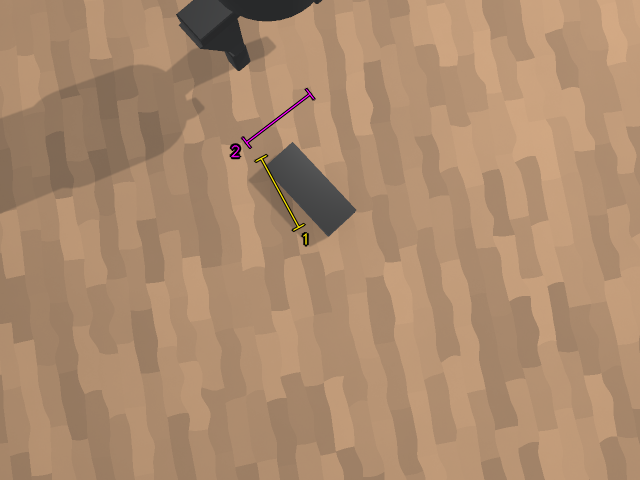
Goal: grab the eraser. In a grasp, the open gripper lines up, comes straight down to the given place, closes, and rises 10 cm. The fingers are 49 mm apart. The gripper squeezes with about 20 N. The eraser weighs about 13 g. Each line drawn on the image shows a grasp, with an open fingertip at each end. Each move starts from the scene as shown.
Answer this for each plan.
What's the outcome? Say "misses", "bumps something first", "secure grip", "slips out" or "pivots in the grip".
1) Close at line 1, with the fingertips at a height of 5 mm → slips out
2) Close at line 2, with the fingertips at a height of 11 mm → misses
